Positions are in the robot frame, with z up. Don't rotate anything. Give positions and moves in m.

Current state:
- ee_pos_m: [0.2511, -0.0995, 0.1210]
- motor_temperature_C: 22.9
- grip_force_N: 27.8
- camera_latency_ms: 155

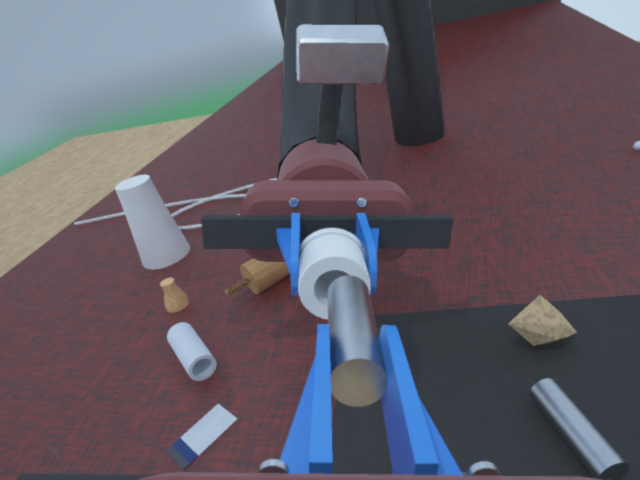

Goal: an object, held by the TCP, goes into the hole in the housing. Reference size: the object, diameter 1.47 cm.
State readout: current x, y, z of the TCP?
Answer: [0.2511, -0.0995, 0.1210]

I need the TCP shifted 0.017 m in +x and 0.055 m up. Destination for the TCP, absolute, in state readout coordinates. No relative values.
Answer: [0.2681, -0.0995, 0.1760]
